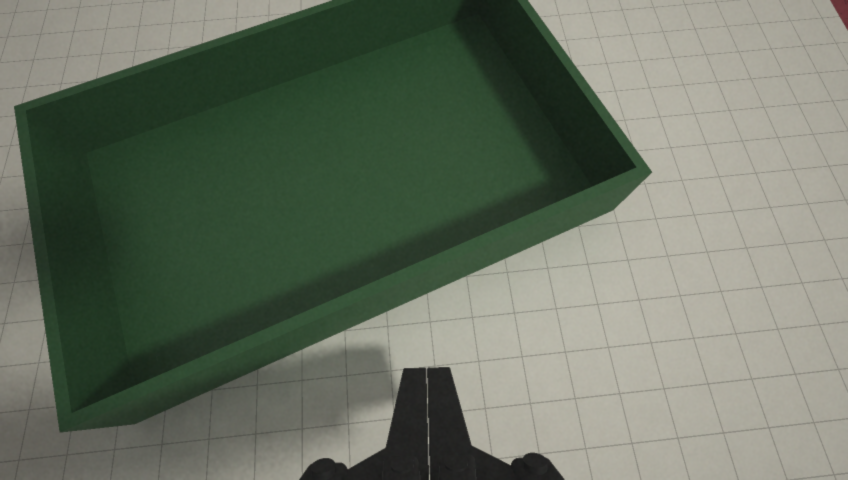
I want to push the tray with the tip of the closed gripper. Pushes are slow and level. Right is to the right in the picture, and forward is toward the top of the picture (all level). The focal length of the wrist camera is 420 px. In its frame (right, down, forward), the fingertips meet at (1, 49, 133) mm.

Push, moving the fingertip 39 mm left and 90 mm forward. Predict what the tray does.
It slides along with almost no turn.
